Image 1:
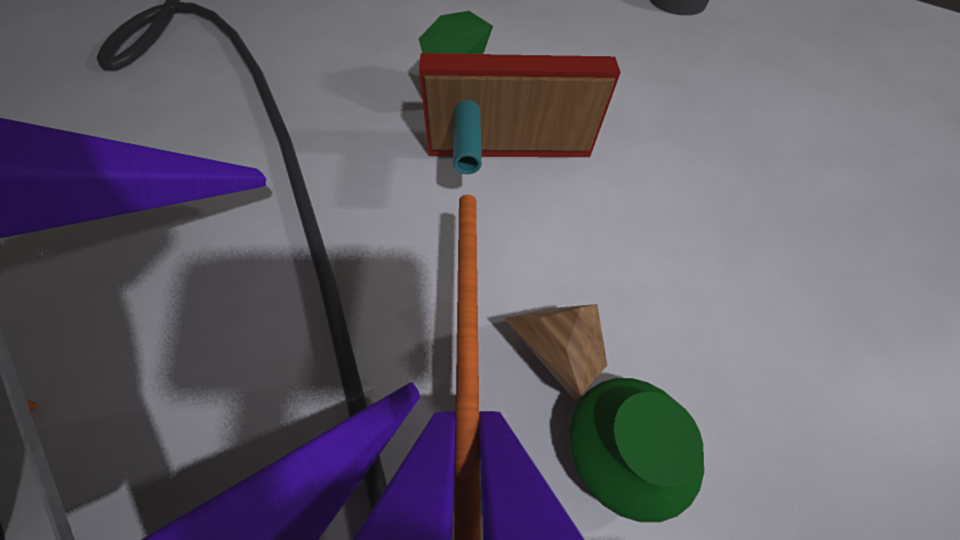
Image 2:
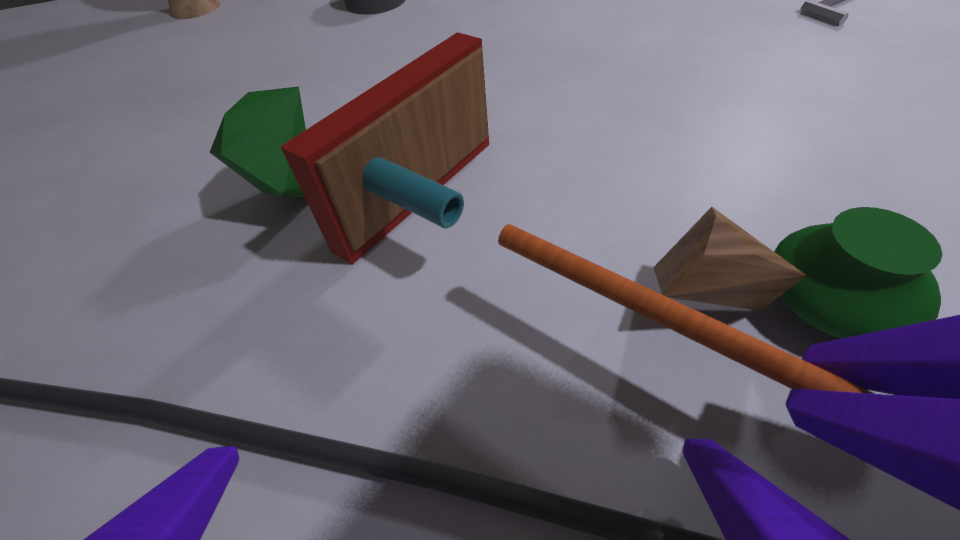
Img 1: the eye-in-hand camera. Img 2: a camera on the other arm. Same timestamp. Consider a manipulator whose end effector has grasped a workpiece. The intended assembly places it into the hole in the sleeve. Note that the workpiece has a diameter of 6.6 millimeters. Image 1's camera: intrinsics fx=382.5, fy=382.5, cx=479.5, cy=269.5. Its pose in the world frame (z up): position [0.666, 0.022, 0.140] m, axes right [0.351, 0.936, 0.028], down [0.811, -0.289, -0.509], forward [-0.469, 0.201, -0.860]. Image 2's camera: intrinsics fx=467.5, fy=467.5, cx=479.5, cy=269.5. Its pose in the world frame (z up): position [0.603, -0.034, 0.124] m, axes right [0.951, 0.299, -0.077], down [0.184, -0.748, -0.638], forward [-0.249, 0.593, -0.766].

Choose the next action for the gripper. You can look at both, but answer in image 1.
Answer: It's lined up and straight, so push it straight in.
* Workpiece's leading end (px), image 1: [467, 200]
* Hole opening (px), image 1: [467, 164]
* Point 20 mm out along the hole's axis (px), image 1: [467, 203]
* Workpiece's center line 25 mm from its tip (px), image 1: [467, 256]
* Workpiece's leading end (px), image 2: [504, 234]
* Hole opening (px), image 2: [452, 211]
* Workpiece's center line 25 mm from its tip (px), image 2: [583, 272]
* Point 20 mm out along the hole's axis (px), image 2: [507, 237]
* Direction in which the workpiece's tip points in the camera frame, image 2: [-0.80, -0.42, 0.43]
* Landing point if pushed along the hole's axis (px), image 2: [452, 209]
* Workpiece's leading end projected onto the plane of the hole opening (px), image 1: [467, 163]
